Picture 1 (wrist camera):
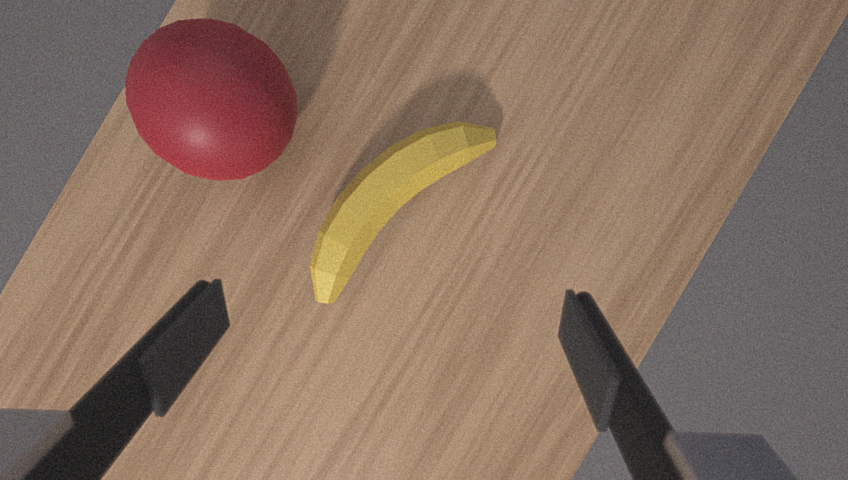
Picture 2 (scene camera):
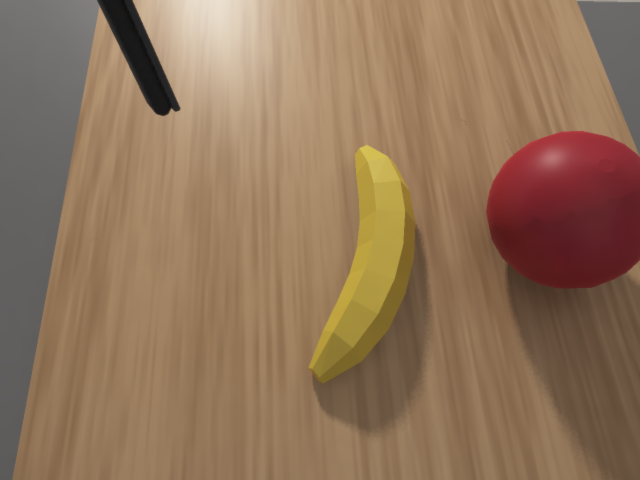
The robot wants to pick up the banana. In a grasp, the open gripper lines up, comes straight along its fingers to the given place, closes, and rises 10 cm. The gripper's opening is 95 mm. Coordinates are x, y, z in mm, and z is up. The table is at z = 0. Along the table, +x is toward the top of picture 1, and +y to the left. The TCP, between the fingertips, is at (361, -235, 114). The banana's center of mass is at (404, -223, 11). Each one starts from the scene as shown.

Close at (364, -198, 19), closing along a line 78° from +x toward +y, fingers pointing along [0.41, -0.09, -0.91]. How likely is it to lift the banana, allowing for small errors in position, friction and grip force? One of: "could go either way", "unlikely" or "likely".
unlikely

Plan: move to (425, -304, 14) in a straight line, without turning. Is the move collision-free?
No.

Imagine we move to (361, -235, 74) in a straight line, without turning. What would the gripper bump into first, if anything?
Nothing

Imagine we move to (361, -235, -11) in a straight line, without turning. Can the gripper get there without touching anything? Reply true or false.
false

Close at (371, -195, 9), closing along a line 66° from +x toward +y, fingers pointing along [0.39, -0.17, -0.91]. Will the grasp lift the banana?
Yes

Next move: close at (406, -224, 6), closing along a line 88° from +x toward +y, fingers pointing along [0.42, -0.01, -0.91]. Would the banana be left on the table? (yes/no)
no

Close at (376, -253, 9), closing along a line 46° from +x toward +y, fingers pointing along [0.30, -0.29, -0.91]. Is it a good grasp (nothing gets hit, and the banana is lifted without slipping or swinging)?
No

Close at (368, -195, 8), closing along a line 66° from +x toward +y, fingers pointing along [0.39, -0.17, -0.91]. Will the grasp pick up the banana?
Yes.
